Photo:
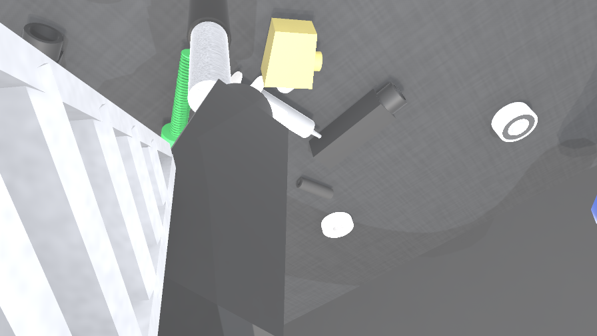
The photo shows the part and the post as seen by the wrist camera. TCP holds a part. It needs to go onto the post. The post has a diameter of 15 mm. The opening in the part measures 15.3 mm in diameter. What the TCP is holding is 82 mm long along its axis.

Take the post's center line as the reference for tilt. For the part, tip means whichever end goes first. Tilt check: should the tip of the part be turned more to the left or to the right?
left
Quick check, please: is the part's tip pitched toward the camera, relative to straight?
No
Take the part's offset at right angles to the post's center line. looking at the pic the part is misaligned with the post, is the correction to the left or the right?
to the left
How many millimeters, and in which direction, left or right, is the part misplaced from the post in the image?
8 mm, right
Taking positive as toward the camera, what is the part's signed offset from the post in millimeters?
+8 mm
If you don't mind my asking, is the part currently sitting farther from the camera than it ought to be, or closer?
closer
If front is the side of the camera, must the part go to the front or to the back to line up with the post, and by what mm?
To the back, 8 mm.
